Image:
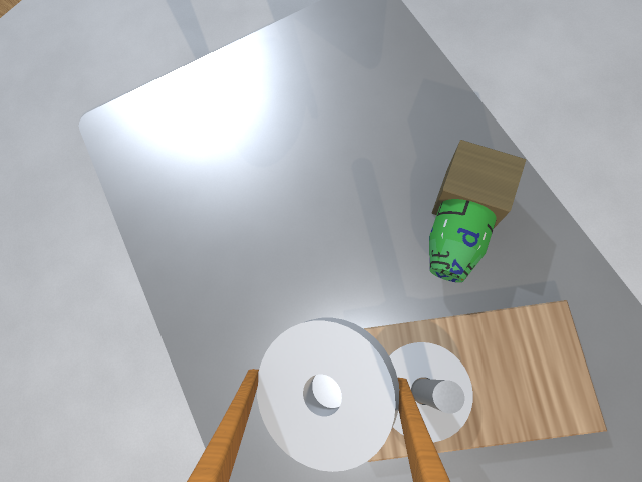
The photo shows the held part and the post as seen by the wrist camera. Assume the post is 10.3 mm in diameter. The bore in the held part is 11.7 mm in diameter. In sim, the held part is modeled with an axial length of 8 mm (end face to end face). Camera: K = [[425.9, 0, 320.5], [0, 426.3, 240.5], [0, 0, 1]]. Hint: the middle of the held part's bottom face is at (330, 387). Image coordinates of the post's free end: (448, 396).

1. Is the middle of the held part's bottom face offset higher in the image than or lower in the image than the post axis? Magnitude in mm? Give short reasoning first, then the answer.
Leading end at (330, 387), post at (448, 396)
Gap along the axis ≈ 16.2 mm
Pushed straight on, it lands at (333, 386)
Its miss has a component of 9.8 px toward the top of the picture
Scale that way ≈ 3.19 px/mm
Offset = 9.8 / 3.19 = 3.1 mm
So: 3.1 mm higher
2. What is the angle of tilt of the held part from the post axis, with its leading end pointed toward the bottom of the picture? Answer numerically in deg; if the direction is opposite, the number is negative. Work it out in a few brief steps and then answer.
Leading end at (330, 387)
10 mm back along its center line: (319, 397)
If it were straight, that would be at (328, 388)
The difference has a component of 8.9 px toward the bottom of the picture
At about 3.81 px/mm, that's 8.9 / 3.81 = 2.3 mm
Its rear end leans asin(2.3 / 10) = 13° that way, so its leading end points toward the top of the picture
So: -13
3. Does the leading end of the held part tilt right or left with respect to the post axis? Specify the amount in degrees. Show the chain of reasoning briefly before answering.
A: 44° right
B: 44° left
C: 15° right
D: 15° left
Leading end at (330, 387)
10 mm back along its center line: (319, 397)
If it were straight, that would be at (328, 388)
The difference has a component of 9.4 px left
At about 3.58 px/mm, that's 9.4 / 3.58 = 2.6 mm
Its rear end leans asin(2.6 / 10) = 15° that way, so its leading end points right
So: C
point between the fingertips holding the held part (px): (326, 378)
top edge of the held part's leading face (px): (324, 317)
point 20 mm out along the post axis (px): (463, 399)
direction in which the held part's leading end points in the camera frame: [0.33, 0.05, 0.94]
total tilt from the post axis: 21°
